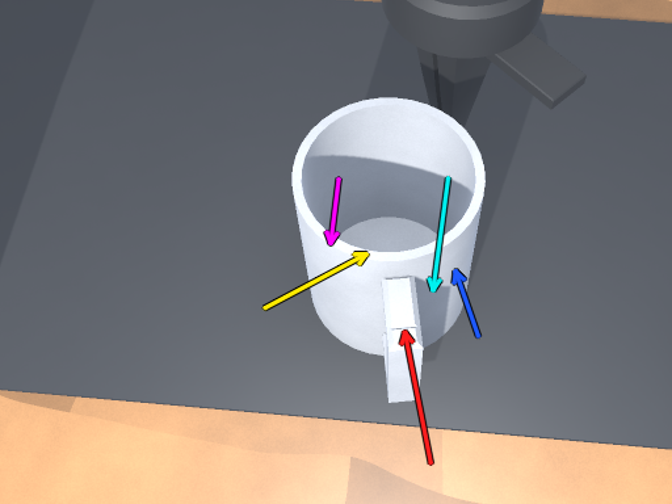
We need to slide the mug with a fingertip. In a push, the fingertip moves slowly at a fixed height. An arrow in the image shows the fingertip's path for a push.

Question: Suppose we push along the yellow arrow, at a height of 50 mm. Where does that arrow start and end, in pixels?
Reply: From (264, 308) to (366, 254)

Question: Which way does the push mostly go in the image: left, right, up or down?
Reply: right

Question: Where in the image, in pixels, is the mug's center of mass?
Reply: (390, 254)

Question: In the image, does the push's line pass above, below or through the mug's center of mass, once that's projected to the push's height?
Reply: Through it

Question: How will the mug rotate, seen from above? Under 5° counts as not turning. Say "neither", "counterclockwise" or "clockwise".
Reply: neither
